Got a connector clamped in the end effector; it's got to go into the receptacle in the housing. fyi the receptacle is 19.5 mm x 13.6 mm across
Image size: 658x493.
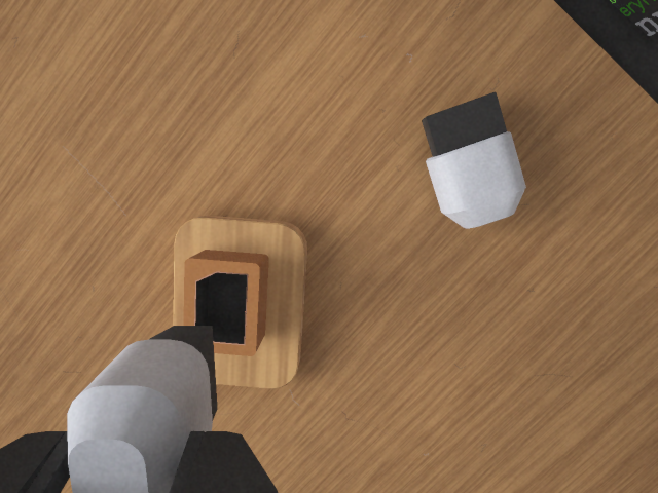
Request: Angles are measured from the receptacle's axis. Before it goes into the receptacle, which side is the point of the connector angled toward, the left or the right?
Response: It's angled toward the left.
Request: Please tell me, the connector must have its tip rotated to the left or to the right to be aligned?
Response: To the right.
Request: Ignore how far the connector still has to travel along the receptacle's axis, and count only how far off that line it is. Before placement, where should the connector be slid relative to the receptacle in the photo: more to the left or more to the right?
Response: It should be slid more to the left.
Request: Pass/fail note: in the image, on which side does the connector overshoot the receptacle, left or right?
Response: Right
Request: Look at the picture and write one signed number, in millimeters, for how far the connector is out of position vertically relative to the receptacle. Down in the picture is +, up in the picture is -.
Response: +3.6 mm
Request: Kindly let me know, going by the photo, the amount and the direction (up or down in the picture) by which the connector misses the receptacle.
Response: Down, 3.6 mm
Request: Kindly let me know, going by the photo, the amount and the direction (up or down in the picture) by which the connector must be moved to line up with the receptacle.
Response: Up, 3.6 mm
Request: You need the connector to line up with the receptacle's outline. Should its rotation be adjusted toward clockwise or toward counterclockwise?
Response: It should be adjusted toward clockwise.
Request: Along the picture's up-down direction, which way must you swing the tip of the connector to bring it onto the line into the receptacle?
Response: Downward
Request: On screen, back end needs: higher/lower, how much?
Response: Higher, 4°
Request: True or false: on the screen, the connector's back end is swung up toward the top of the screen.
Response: False
